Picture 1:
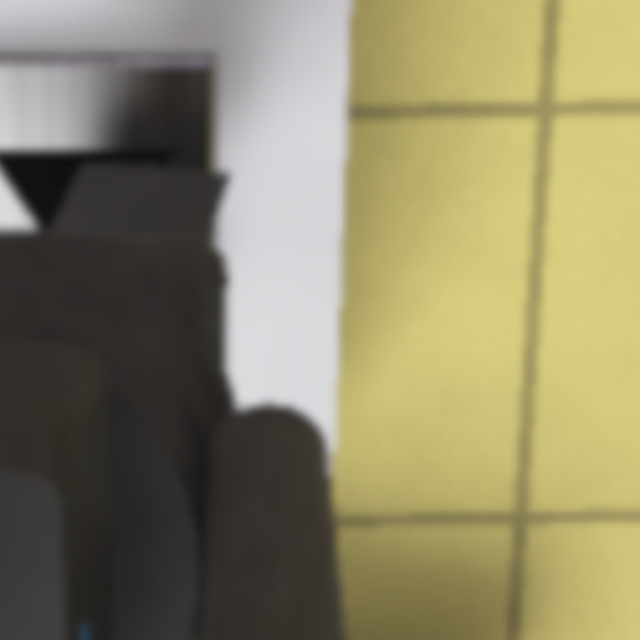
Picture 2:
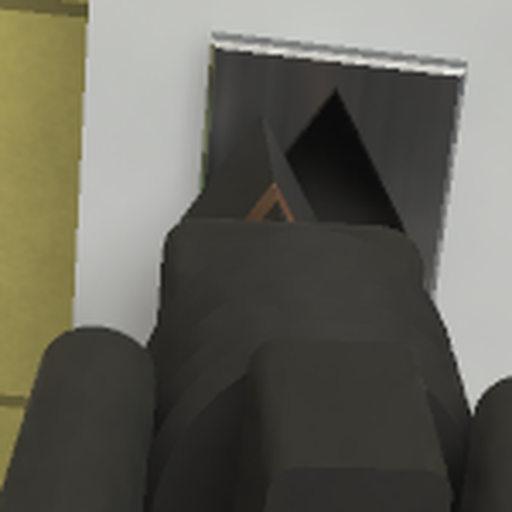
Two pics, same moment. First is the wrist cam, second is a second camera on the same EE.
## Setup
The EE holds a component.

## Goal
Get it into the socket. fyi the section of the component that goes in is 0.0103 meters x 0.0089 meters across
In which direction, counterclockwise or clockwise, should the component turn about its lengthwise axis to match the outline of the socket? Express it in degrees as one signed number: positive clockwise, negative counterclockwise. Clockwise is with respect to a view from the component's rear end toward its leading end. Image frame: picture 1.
-0.1

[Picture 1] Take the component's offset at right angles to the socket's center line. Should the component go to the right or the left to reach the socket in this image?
The left

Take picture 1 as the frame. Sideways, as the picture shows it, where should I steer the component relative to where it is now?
Further left

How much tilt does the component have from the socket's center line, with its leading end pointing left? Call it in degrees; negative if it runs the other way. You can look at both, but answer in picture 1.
-8.5

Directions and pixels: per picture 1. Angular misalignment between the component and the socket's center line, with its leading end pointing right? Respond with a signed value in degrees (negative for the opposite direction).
8.5
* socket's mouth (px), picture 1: (83, 200)
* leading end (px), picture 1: (158, 205)
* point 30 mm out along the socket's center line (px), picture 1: (64, 419)
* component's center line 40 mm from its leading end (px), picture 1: (41, 512)
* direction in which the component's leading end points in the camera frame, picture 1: [0.15, -0.49, 0.86]
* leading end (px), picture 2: (253, 183)
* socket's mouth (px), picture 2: (325, 185)
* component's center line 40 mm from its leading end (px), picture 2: (306, 494)
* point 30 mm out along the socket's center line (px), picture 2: (303, 397)
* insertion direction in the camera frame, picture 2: [0.00, -0.50, 0.86]
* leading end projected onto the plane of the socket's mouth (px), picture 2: (254, 178)
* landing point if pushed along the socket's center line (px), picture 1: (158, 200)
